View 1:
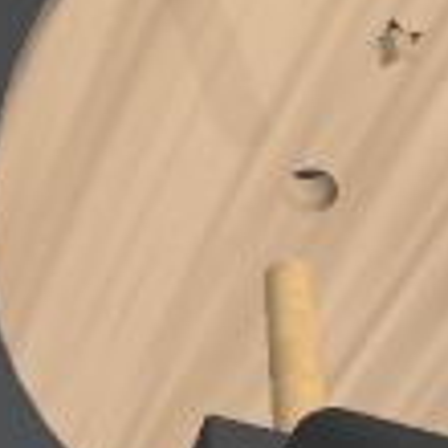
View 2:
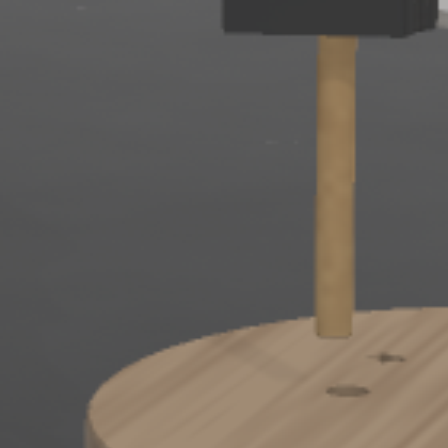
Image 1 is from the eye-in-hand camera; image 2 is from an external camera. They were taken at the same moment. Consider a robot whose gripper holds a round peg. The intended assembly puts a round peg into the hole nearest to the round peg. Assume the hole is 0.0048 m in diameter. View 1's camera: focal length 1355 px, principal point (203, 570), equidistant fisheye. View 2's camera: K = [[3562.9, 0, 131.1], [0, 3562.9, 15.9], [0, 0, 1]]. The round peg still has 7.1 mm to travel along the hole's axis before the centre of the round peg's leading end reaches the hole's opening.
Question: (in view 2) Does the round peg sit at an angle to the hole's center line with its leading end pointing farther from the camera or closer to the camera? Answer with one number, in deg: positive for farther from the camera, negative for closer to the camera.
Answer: -6
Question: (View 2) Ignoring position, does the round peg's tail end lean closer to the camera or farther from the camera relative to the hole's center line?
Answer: Farther
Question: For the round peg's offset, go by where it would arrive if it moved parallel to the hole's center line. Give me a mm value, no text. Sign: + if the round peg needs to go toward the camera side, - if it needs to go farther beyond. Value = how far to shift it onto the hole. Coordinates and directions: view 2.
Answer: -4.0
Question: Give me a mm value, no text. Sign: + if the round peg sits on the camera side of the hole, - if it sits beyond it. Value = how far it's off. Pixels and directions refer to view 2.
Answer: 4.0
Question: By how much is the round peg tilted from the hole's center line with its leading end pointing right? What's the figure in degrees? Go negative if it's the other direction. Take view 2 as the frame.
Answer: 0
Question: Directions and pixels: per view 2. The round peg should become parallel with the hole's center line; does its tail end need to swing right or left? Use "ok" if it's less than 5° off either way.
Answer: ok
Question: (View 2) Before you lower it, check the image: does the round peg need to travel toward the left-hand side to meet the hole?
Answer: No
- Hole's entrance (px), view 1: (310, 191)
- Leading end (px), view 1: (288, 277)
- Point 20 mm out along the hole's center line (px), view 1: (322, 347)
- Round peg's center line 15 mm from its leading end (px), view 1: (298, 388)
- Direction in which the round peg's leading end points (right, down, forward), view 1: [0.00, -0.72, 0.70]
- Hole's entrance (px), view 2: (347, 391)
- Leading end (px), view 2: (333, 336)
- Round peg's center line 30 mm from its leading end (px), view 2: (336, 58)
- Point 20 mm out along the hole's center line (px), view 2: (349, 211)
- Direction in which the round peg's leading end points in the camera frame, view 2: [-0.01, 1.00, 0.05]
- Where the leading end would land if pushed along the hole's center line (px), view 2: (332, 400)
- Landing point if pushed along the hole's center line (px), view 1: (285, 226)
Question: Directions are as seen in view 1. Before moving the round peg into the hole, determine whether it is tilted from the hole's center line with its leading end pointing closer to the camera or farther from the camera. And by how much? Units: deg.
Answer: Farther, 5°
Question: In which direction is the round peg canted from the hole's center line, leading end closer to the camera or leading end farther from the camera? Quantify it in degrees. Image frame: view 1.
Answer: Farther, 5°
